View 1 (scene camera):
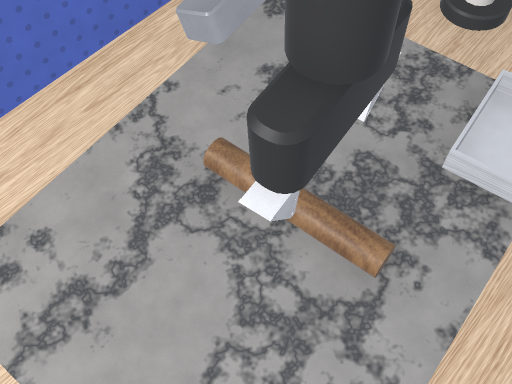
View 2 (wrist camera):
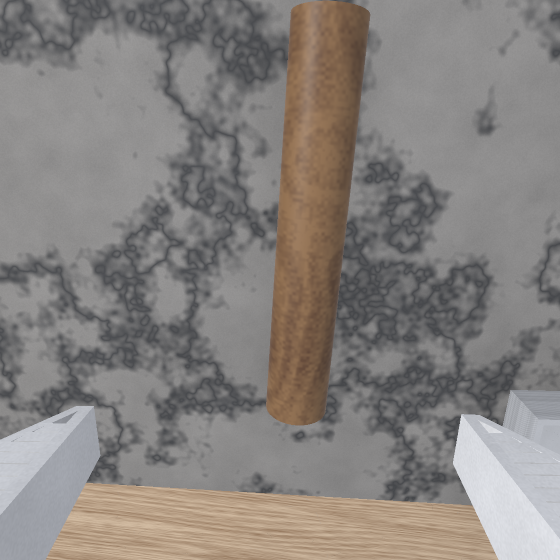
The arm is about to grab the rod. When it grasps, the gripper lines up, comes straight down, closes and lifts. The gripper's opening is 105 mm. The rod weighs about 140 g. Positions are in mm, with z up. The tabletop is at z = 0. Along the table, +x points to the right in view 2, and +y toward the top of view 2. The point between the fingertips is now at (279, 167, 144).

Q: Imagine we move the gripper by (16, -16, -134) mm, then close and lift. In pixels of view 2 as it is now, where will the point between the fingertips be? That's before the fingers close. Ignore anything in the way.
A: (306, 313)

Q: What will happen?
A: It's held firmly, and lifts cleanly.
